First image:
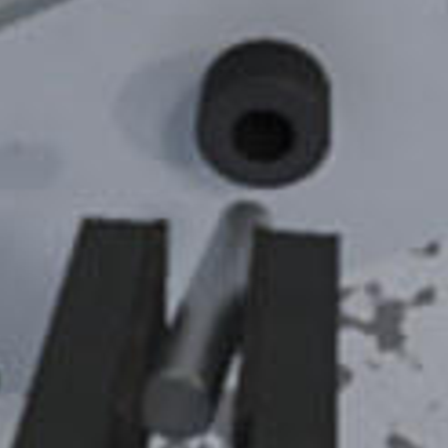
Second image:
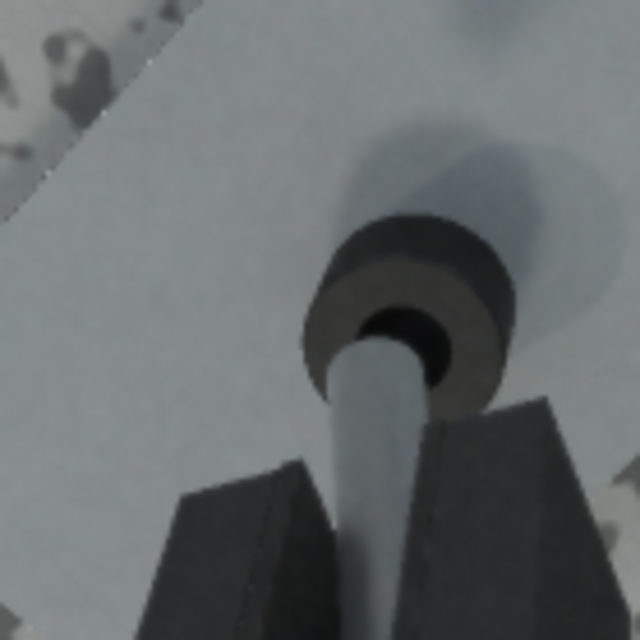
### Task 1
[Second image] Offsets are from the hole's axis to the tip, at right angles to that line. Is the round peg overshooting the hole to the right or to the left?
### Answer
left
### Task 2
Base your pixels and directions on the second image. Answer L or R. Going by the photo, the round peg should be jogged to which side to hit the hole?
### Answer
R
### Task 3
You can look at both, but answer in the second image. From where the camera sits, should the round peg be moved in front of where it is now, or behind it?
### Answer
behind
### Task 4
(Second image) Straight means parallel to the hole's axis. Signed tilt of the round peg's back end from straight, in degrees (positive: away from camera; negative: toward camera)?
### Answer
+6.8°
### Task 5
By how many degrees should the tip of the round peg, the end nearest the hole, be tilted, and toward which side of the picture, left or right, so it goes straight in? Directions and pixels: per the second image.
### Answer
14.2° to the right
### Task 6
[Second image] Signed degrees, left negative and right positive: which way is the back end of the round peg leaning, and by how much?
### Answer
+14.2°
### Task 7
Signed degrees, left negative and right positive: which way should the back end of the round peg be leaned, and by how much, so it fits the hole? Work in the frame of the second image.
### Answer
-14.2°
